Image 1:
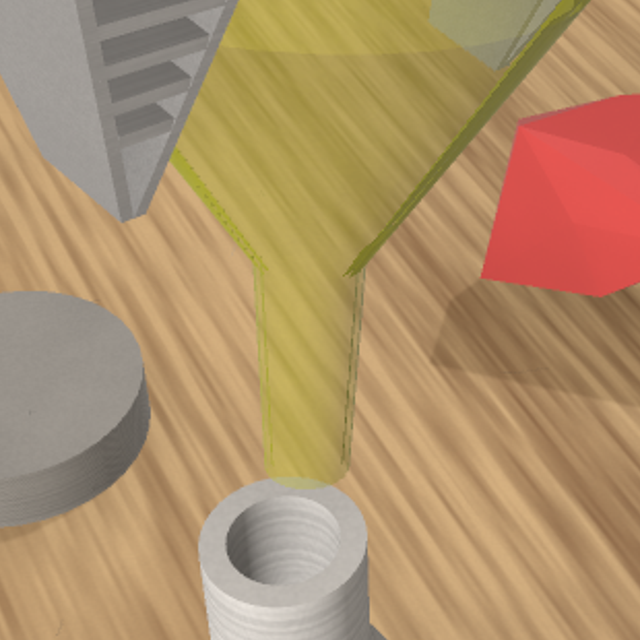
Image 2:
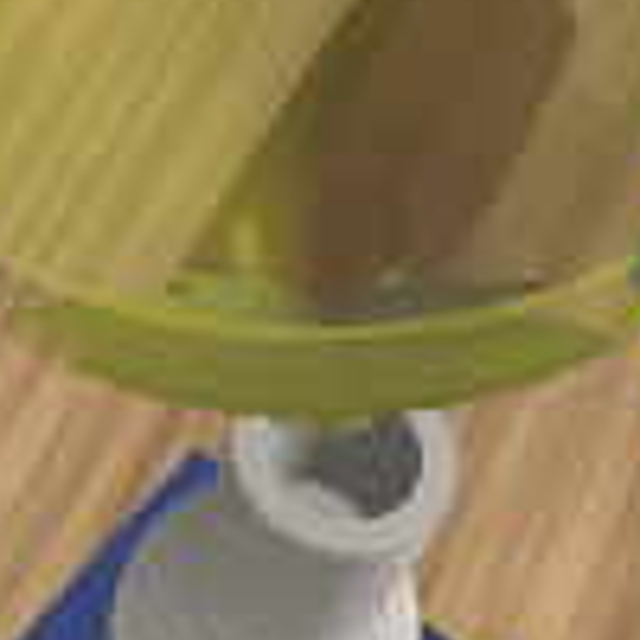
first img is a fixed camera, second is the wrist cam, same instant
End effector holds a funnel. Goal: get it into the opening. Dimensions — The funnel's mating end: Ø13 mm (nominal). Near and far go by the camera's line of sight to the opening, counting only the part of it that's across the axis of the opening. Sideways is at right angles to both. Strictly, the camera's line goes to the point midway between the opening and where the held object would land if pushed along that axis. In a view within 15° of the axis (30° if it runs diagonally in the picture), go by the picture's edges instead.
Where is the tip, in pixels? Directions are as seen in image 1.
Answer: x=307, y=464
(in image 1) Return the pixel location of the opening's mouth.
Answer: x=283, y=539
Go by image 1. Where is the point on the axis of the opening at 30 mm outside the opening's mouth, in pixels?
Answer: x=269, y=373
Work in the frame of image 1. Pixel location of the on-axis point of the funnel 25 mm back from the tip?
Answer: x=309, y=289
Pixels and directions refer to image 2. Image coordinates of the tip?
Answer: x=320, y=387
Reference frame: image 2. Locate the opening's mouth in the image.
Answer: x=346, y=451
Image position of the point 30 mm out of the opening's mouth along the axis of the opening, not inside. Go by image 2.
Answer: x=427, y=278
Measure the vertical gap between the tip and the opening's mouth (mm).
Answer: 10.5
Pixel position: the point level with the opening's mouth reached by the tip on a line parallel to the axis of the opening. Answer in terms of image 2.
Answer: x=297, y=443
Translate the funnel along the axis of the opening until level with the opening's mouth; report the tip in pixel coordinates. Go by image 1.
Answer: x=310, y=518
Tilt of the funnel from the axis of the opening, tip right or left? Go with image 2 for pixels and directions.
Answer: Right
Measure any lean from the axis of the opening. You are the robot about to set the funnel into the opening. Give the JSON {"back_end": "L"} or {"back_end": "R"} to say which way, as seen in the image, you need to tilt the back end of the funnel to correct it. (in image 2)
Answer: {"back_end": "R"}
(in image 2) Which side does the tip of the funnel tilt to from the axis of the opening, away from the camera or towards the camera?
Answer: Away
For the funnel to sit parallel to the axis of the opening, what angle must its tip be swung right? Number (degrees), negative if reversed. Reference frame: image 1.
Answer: 4
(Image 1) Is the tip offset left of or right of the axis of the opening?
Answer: Right
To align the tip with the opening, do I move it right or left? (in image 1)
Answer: Left
